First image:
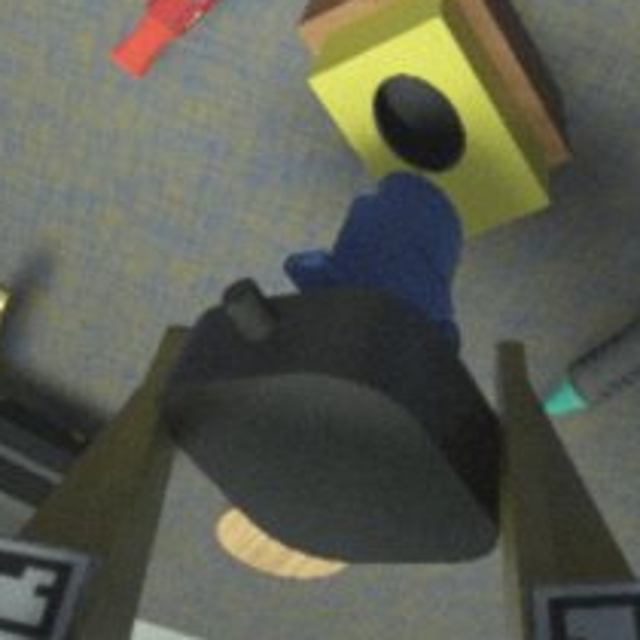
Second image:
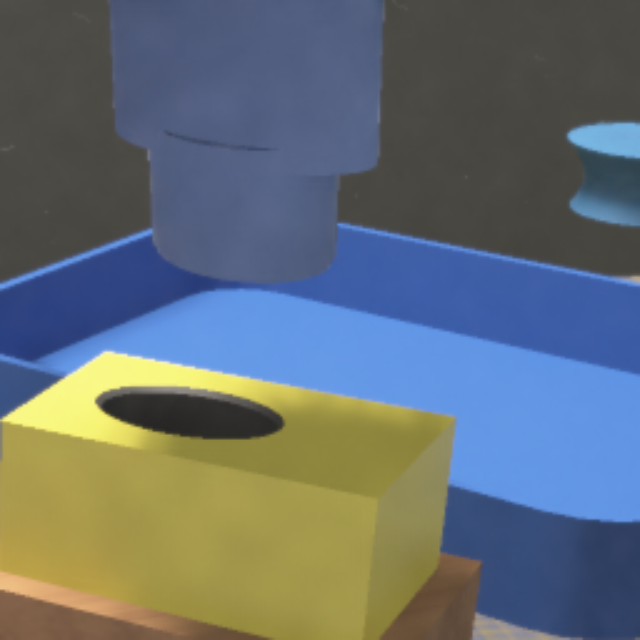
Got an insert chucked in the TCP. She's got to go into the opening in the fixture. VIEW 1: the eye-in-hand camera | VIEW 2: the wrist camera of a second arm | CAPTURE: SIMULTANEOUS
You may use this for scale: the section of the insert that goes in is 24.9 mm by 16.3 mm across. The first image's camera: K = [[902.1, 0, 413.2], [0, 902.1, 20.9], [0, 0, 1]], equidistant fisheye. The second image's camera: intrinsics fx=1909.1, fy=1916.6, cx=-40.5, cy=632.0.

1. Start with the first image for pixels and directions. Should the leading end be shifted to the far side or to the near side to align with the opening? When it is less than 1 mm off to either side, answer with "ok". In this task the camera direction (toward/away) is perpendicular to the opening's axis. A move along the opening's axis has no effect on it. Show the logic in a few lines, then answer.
The first image: leading end at [420, 215], opening at [419, 125]
The second image: leading end at [242, 252], opening at [188, 411]
Let g be the gap along the axis, d the offset away from the first image's camera, and s the offset to the right in the first image
s ≈ 2.5 mm
In the first image it looks 18.0 mm out along the axis: 0.52 g + 0.86 d - 0.01 s = 18.0
In the second image it looks 20.4 mm out along the axis: 0.94 g - 0.3 d + 0.19 s = 20.4
Solving: g = 23.4 mm, d = 6.8 mm
So: near side
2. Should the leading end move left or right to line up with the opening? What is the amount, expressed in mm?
left, 2.5 mm
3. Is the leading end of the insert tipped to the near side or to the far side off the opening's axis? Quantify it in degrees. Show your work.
If it were straight, the insert would be seen about 37° from end-on
It's seen about 43° from end-on
Its tail end leans 43 - 37 = 6° to the far side, so its leading end points to the near side
So: near side, 6°
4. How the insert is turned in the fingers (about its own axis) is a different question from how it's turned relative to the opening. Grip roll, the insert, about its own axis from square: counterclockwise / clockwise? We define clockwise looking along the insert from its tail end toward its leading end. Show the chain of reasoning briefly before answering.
Across its leading end, its midline runs from [387, 222] to [455, 208]
Square in the fingers, that would run from [383, 209] to [458, 221]
So it's rolled about 26° counterclockwise
So: counterclockwise
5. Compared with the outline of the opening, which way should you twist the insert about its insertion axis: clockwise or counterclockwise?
Twist it counterclockwise.
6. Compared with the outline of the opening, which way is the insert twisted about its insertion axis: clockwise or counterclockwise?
It's twisted clockwise.
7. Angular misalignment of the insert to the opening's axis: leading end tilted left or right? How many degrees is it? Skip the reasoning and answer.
right, 9°
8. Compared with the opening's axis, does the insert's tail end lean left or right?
left
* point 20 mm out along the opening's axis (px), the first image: [412, 176]
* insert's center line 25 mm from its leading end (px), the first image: [389, 305]
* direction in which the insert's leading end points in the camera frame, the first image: [0.23, -0.48, 0.85]
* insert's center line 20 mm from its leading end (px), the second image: [241, 102]
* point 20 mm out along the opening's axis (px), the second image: [196, 267]
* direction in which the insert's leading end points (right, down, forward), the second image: [0.09, 0.80, 0.59]
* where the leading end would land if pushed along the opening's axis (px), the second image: [230, 425]
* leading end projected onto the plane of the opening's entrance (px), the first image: [427, 152]
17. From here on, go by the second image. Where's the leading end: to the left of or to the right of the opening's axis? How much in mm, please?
right, 5.8 mm
